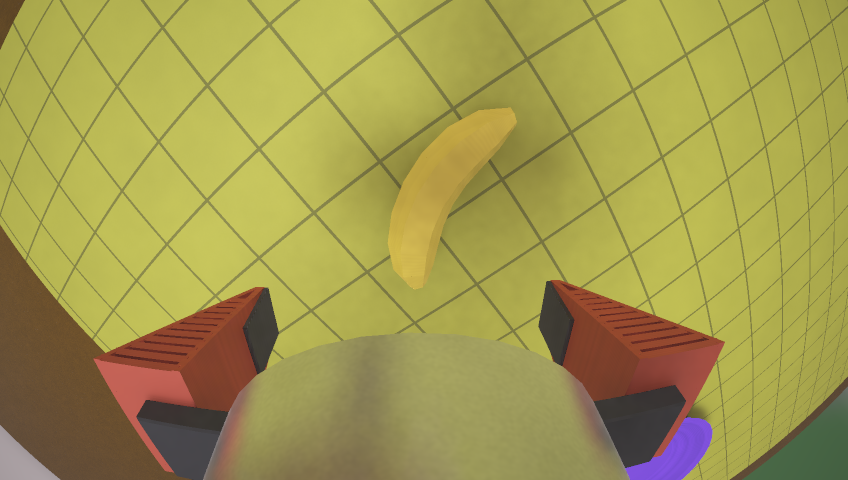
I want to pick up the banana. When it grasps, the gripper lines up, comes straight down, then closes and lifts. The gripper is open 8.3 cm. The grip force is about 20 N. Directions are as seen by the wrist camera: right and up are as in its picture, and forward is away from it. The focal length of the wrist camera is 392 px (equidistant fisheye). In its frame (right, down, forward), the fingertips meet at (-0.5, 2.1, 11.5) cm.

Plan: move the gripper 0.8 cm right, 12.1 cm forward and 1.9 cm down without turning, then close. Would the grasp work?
No

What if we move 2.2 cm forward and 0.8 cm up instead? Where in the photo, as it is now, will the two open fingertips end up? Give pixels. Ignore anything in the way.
(295, 279) and (524, 273)

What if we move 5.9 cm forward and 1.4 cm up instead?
(321, 256) and (504, 252)

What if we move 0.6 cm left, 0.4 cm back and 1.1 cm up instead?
(250, 275) and (528, 269)

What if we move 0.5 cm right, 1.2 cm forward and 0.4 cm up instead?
(299, 293) and (544, 286)

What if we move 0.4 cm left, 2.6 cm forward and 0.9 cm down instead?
(291, 322) and (511, 317)

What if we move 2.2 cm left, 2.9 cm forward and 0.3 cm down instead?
(251, 302) and (463, 299)

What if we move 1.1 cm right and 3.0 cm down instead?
(312, 403) and (568, 390)

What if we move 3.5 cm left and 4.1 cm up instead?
(181, 183) and (428, 171)
